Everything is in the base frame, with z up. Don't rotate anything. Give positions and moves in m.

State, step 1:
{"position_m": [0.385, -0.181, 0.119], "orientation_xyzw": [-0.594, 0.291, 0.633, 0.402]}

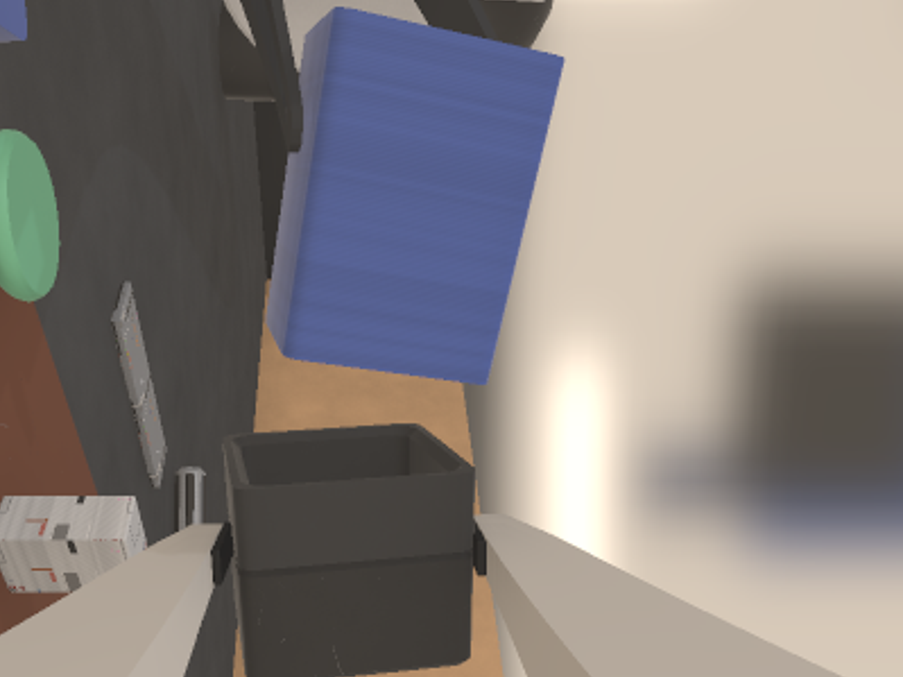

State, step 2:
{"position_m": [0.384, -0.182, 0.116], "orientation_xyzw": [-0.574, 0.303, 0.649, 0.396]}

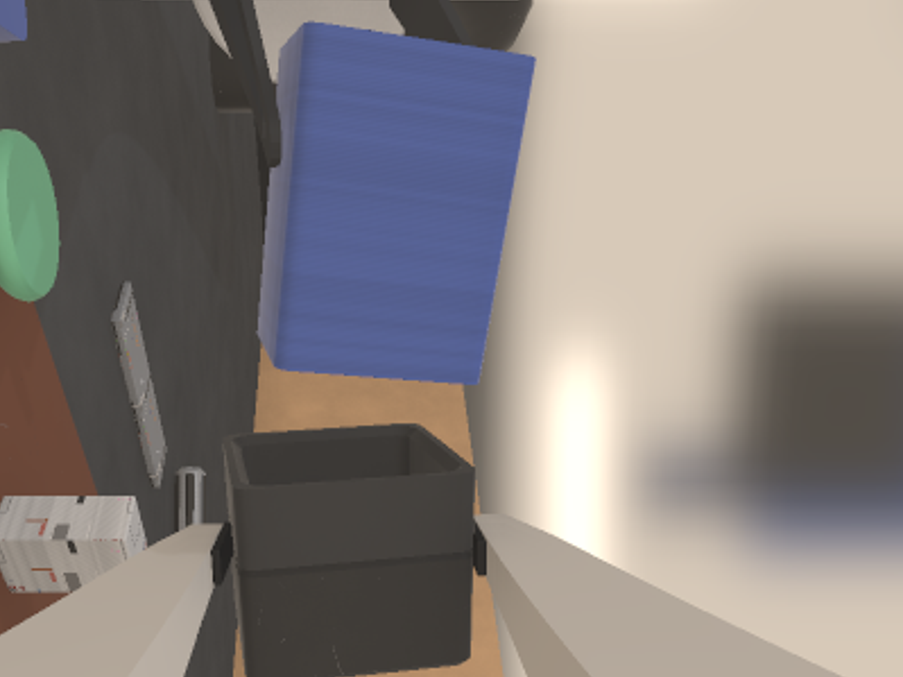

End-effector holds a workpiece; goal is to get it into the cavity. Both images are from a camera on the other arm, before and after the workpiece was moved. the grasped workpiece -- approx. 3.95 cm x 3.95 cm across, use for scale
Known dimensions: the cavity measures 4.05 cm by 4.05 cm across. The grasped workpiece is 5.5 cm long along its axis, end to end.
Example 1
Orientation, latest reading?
[-0.574, 0.303, 0.649, 0.396]

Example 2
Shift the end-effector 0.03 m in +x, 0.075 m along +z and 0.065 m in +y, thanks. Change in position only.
[0.030, 0.065, 0.075]

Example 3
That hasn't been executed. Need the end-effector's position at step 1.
[0.385, -0.181, 0.119]
